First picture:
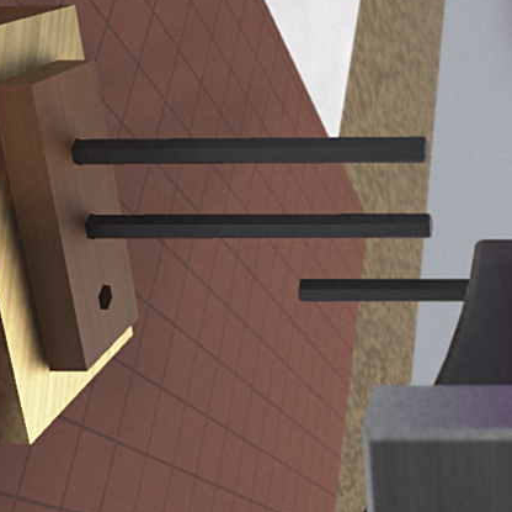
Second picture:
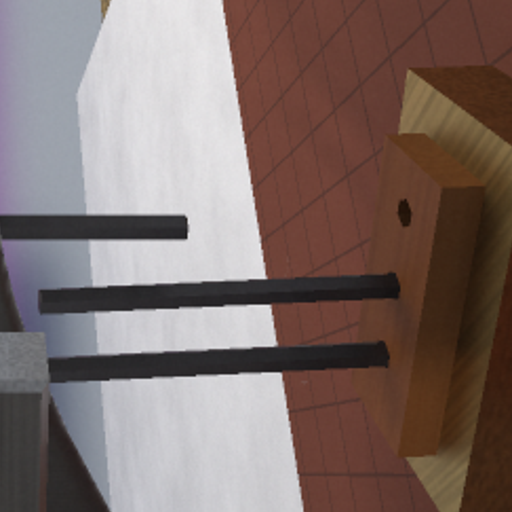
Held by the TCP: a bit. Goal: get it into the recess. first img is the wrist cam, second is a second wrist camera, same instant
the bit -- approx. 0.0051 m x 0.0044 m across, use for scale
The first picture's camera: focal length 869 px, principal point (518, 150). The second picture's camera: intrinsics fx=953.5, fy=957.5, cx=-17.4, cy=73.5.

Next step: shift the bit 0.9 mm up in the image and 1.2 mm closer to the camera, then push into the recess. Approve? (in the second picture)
No. Tilt the bit's back end 2 deg down in the image, pivoting on its leading end. Then make that move, and guide it straight in.
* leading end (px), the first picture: (300, 290)
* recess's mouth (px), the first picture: (105, 297)
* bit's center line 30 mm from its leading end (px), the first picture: (452, 290)
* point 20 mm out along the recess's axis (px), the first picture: (203, 297)
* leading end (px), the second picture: (185, 227)
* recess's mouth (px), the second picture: (404, 213)
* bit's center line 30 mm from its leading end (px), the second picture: (20, 227)
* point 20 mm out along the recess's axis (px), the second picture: (295, 217)
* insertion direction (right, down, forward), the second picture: [1.00, -0.04, 0.04]
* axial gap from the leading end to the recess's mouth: 39.8 mm
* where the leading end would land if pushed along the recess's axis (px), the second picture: (401, 218)
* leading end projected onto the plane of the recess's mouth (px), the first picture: (105, 289)
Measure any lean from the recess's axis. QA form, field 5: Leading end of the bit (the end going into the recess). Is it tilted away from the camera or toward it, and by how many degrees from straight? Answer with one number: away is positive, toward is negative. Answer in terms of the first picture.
-3°
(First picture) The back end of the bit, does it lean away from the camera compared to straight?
Yes
